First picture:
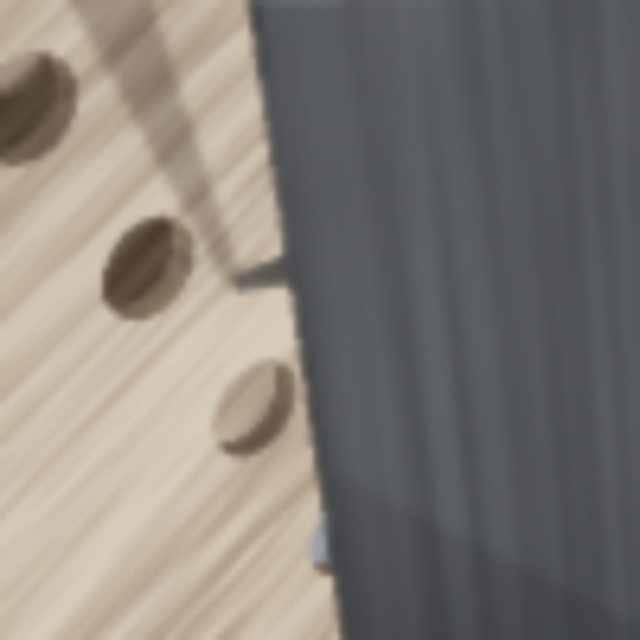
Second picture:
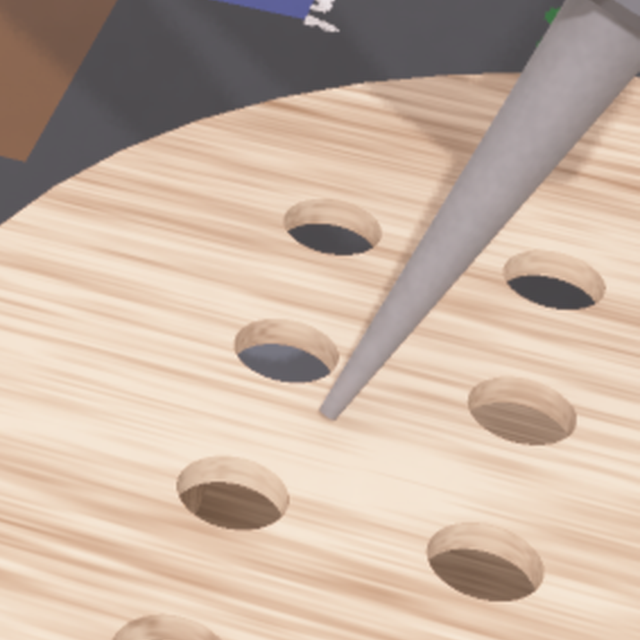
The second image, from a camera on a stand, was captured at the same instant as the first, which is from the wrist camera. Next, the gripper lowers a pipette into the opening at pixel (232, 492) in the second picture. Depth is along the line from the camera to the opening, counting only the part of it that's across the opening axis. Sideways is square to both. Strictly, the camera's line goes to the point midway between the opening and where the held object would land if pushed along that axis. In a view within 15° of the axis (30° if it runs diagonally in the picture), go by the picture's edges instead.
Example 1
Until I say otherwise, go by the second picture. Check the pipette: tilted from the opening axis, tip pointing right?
No
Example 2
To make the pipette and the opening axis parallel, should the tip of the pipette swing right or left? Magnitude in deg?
23.8° right
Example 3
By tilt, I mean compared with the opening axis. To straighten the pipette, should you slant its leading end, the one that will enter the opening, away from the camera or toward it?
away
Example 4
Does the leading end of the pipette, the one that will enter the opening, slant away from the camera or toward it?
toward
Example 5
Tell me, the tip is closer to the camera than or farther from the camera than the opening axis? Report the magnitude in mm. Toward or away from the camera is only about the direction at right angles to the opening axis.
11 mm farther
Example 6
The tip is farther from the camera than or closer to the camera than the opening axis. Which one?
Farther
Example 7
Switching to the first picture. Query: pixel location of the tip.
[240, 283]
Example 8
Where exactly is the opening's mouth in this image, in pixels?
[255, 408]
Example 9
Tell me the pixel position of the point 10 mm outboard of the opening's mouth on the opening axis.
[335, 461]
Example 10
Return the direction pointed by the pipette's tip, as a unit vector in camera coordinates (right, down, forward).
[-0.71, 0.21, 0.67]
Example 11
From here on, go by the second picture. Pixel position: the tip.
[327, 414]
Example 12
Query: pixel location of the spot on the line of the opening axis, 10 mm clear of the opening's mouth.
[250, 390]
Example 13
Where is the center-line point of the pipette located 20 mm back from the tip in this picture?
[477, 208]
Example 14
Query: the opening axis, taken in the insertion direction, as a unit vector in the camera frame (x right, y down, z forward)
[-0.02, 0.83, 0.56]
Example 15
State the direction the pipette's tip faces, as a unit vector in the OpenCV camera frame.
[-0.51, 0.81, 0.28]
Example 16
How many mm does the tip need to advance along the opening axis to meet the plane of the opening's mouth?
1 mm
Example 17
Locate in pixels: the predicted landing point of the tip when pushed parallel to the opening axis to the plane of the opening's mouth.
[326, 419]
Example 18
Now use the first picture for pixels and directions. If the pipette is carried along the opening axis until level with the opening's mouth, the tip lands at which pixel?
[235, 280]
